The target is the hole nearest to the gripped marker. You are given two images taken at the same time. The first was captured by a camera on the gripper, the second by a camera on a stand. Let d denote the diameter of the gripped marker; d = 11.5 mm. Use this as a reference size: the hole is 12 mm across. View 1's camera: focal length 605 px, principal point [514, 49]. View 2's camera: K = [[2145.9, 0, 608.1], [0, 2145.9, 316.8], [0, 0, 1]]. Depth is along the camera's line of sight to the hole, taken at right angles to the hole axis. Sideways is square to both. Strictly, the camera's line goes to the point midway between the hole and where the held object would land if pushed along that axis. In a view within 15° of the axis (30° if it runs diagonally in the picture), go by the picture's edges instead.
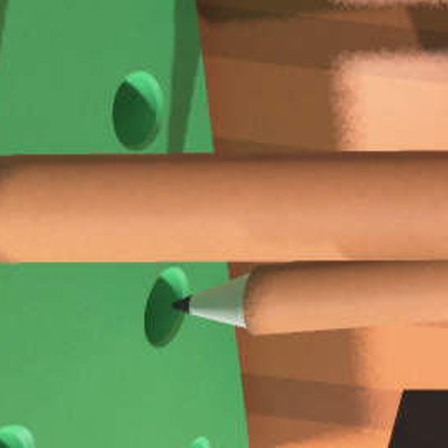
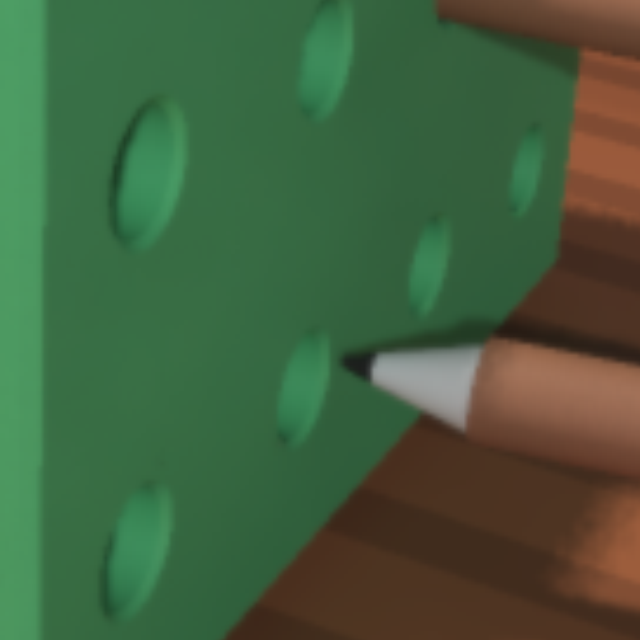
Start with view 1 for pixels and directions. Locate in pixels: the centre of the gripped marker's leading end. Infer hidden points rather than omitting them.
[173, 305]

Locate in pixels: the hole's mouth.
[167, 306]

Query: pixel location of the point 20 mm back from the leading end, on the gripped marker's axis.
[284, 297]

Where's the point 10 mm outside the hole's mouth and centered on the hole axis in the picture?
[221, 306]

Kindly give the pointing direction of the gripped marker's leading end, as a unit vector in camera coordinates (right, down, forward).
[-0.99, 0.09, 0.04]

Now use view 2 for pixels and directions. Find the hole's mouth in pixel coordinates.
[304, 388]

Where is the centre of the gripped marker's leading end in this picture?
[342, 361]

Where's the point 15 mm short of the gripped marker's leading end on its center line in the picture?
[477, 389]

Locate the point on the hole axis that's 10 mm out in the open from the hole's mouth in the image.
[391, 410]

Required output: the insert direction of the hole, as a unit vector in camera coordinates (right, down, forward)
[-0.95, -0.23, 0.21]

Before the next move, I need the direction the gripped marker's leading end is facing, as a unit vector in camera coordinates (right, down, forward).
[-0.97, -0.19, 0.14]

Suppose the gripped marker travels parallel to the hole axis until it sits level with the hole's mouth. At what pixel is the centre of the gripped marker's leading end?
[314, 354]

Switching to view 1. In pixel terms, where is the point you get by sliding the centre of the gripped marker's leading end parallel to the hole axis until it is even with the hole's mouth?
[156, 305]

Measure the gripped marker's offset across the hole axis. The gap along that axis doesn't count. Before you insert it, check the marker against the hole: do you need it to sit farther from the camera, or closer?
Farther

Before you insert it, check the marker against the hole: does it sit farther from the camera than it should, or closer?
Closer

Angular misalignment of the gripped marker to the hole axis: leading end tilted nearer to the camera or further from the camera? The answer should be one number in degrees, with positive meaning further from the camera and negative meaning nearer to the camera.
3

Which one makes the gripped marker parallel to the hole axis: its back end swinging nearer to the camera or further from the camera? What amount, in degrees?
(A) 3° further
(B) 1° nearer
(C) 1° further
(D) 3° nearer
A

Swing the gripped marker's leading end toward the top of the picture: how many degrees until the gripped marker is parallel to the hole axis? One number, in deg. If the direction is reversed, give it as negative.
4

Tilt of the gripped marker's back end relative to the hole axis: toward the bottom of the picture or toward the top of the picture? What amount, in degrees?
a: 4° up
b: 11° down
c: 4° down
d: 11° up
a

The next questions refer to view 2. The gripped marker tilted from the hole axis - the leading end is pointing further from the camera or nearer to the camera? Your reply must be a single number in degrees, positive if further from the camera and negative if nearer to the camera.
-4
